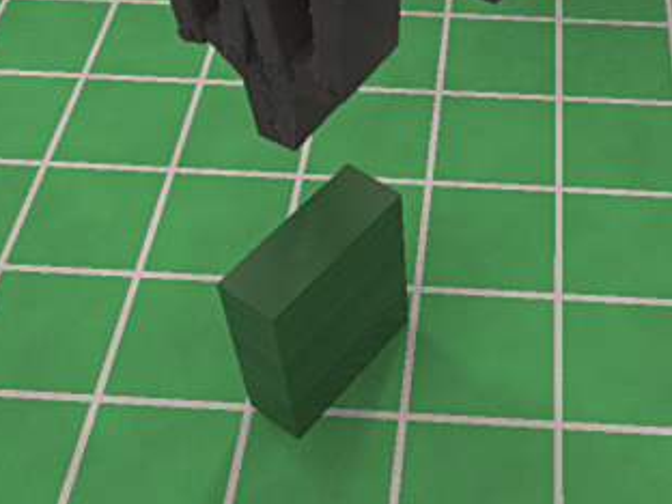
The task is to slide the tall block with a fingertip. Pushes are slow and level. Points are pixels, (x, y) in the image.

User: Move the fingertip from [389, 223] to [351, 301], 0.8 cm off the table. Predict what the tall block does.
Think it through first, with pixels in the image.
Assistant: In the image, it goes mostly down.
The center of mass is at [322, 304]. Projected to the push's height, it's at [329, 346].
The push's line passes through the center of mass.
Pushing down, through the center of mass, slides it with almost no turn.
Answer: It slides along with almost no turn.
